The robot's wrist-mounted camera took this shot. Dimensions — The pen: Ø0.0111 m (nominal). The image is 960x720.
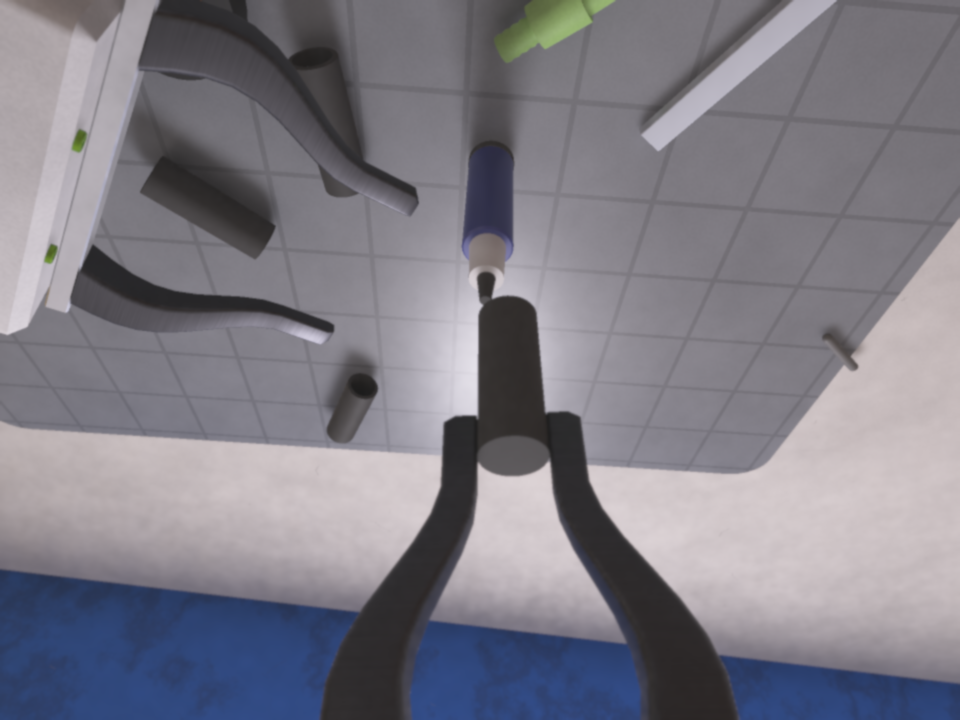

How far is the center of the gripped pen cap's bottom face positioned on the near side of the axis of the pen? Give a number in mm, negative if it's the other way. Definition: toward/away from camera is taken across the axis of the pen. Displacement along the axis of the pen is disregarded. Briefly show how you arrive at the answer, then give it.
Leading end at [507, 316], pen at [485, 300]
Gap along the axis ≈ 8.9 mm
Pushed straight on, it lands at [507, 293]
Its miss has a component of 8.2 px to the near side
Scale that way ≈ 2.7 px/mm
Offset = 8.2 / 2.7 = 3.0 mm
Answer: 3.0
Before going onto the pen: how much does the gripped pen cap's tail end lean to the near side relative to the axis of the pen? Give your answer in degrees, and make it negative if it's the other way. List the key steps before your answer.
If it were straight, the gripped pen cap would be seen about 45° from end-on
It's seen about 43° from end-on
Its tail end leans 45 - 43 = 2° to the near side, so its leading end points to the far side
Answer: 2
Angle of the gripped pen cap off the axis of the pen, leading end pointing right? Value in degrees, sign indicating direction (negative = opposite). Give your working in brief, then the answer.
Leading end at [507, 316]
30 mm back along its center line: [511, 407]
If it were straight, that would be at [506, 409]
The difference has a component of 4.5 px right
At about 4.39 px/mm, that's 4.5 / 4.39 = 1.0 mm
Its tail end leans asin(1.0 / 30) = 2° that way, so its leading end points left
Answer: -2
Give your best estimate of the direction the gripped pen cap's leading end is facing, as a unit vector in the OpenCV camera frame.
[0.00, -0.74, 0.68]
